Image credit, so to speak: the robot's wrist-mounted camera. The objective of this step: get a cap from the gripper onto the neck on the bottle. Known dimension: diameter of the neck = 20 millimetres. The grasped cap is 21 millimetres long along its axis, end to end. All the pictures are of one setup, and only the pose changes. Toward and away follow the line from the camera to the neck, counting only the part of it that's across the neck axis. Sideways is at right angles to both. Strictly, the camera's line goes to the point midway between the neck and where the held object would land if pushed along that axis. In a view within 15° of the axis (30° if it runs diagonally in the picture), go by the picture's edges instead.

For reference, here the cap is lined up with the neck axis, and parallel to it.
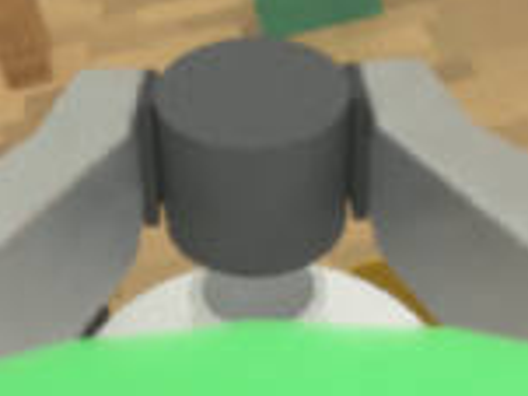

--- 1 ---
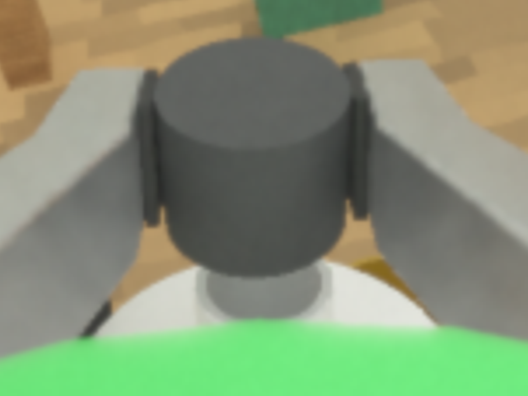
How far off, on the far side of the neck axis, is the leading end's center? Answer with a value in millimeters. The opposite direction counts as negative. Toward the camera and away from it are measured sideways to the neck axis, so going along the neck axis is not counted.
2.3

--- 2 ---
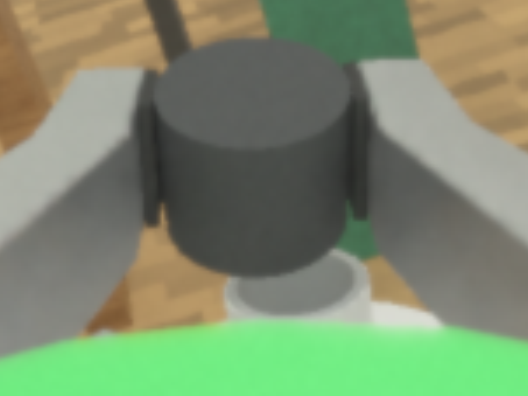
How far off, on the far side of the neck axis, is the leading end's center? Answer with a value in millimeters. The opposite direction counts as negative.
4.6

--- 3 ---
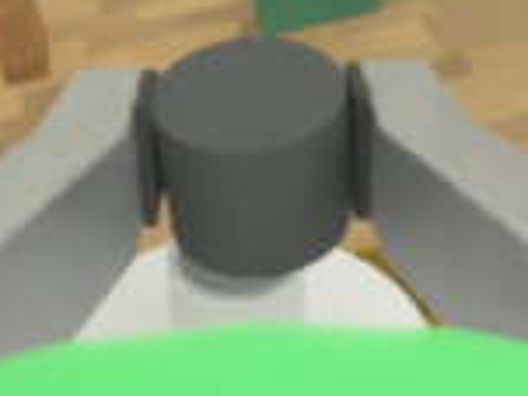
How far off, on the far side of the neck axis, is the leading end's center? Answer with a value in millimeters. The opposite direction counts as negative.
-0.4

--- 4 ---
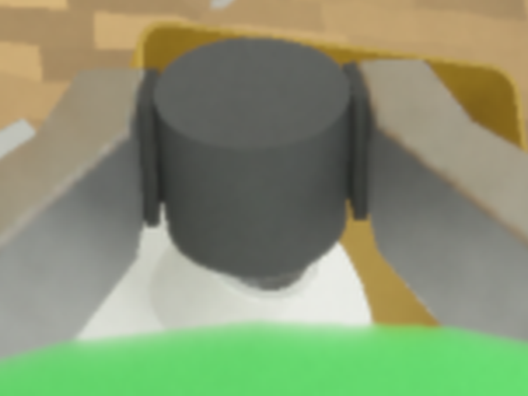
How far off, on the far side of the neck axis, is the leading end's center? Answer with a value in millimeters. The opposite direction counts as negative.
-2.2

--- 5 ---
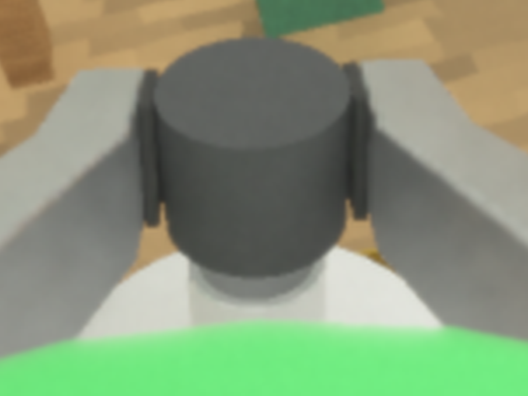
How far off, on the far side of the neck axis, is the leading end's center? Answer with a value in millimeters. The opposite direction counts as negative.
-0.1

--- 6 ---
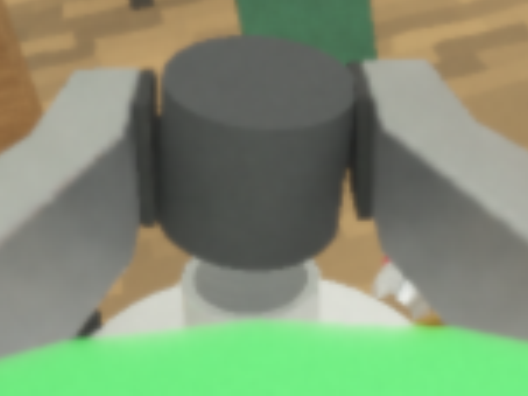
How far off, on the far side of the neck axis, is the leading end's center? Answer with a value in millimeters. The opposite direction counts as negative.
-1.9

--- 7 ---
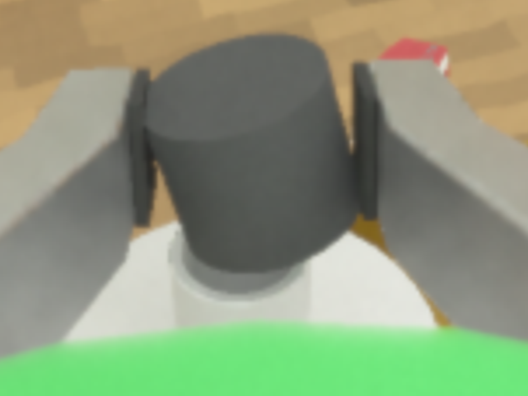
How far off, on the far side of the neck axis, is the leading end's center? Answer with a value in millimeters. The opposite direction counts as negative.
0.3
